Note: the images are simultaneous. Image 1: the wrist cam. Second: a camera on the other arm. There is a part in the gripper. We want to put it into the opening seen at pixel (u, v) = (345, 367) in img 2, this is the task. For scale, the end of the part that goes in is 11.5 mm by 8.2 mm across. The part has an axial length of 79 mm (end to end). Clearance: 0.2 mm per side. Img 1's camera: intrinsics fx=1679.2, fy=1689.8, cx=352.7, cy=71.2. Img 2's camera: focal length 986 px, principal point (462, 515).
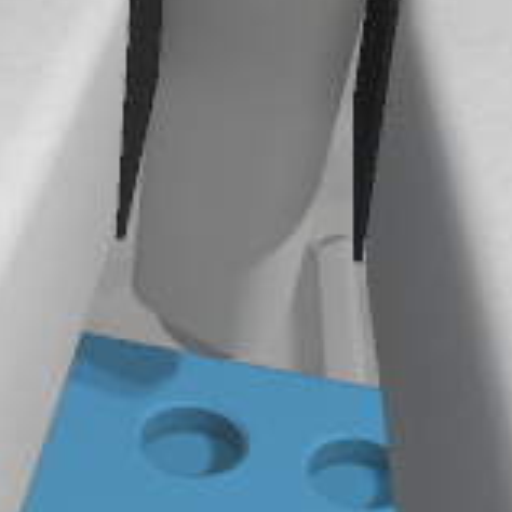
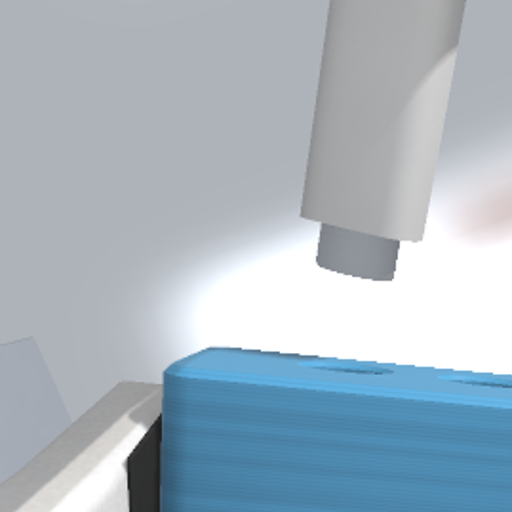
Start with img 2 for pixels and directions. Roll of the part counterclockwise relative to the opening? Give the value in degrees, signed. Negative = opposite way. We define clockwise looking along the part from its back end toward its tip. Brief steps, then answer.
Across its tip, its midline runs from (319, 264) to (389, 281)
Matched to the opening, that would run from (316, 265) to (392, 280)
So it's rolled about 17° clockwise
So: -17

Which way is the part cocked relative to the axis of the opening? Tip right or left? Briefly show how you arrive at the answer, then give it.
Tip at (354, 273)
30 mm back along its center line: (391, 40)
If it were straight, that would be at (370, 39)
The difference has a component of 20.6 px right
At about 7.7 px/mm, that's 20.6 / 7.7 = 2.7 mm
Its back end leans asin(2.7 / 30) = 5° that way, so its tip points left
So: Left

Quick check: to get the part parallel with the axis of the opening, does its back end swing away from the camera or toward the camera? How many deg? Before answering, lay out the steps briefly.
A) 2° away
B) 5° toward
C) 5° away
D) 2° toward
If it were straight, the part would be seen about 88° from end-on
It's seen about 83° from end-on
Its back end leans 88 - 83 = 5° toward the camera, so its tip points away from the camera
So: C

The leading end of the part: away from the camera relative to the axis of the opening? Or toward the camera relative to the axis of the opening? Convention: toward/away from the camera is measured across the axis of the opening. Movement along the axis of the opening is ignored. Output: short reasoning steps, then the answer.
Img 2: tip at (354, 273), opening at (345, 367)
Img 1: tip at (205, 323), opening at (192, 437)
Let g be the gap along the axis, d the offset away from img 2's camera, and s the offset to the right in img 2
s ≈ 0.3 mm
In img 2 it looks 13.1 mm out along the axis: 0.99 g + 0.12 d = 13.1
In img 1 it looks 12.1 mm out along the axis: 0.52 g + 0.84 d - 0.12 s = 12.1
Solving: g = 12.4 mm, d = 6.8 mm
So: Away
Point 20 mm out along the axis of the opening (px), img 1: (193, 332)
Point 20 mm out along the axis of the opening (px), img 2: (356, 214)
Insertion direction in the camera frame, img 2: [-0.10, 0.96, 0.26]
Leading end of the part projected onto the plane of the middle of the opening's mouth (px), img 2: (348, 361)
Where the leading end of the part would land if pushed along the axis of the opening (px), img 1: (203, 386)

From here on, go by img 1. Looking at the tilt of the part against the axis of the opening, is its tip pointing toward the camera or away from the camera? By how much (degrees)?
Away, 6°

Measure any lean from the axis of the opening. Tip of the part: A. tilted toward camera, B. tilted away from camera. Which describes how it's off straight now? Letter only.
B

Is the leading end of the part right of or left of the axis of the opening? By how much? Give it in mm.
Right, 1.2 mm

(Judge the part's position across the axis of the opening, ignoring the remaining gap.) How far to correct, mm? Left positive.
1.2 mm
